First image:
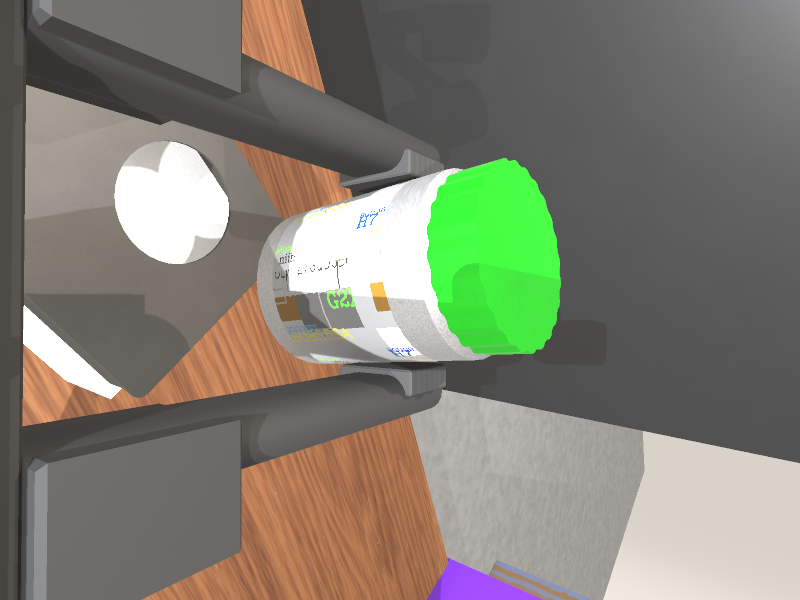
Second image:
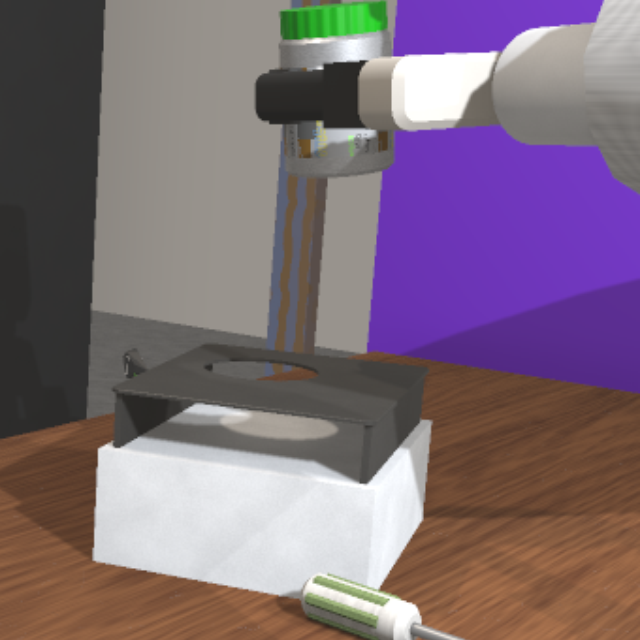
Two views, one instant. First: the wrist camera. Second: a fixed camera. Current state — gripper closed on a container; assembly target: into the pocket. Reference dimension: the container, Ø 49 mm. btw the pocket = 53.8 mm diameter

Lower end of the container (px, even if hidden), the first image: (315, 288)
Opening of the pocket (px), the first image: (178, 203)
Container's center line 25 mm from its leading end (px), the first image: (373, 279)
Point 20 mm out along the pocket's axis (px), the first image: (203, 201)
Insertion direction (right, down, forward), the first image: [-0.79, -0.06, 0.60]
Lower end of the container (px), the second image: (339, 169)
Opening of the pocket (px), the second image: (260, 369)
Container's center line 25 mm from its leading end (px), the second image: (337, 114)
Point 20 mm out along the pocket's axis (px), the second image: (263, 326)
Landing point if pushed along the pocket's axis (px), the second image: (323, 367)
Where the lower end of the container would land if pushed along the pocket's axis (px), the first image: (168, 276)
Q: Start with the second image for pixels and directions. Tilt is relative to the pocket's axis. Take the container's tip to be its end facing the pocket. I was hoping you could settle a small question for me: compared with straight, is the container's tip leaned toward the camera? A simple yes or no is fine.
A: No
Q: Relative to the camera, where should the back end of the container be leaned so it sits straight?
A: Away from the camera
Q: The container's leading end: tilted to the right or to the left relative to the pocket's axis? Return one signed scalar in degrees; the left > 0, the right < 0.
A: -7
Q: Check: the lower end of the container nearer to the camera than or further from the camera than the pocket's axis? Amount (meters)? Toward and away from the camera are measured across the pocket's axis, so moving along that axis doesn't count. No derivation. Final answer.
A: Further, 0.0153 m
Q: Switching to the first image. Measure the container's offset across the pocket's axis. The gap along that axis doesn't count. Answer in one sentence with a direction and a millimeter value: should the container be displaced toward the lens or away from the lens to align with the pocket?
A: It should be displaced 6.5 mm away from the lens.
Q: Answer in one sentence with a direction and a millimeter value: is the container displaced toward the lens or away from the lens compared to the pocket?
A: It is displaced 6.5 mm toward the lens.
